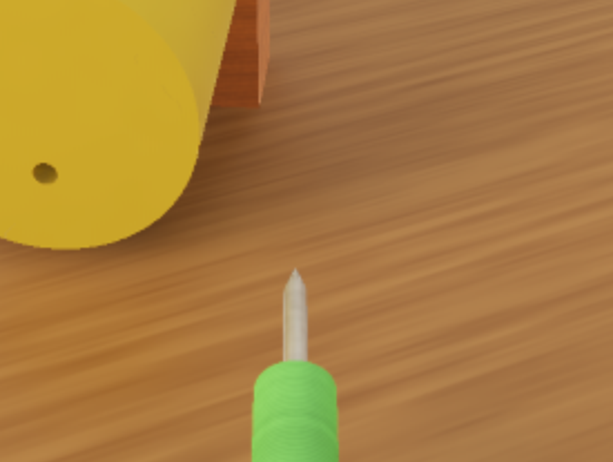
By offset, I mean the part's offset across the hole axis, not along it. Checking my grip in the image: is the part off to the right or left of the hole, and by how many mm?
Right, 28 mm
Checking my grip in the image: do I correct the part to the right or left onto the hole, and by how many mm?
Left, 28 mm
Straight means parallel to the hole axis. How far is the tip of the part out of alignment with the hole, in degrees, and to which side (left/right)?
5 degrees, left
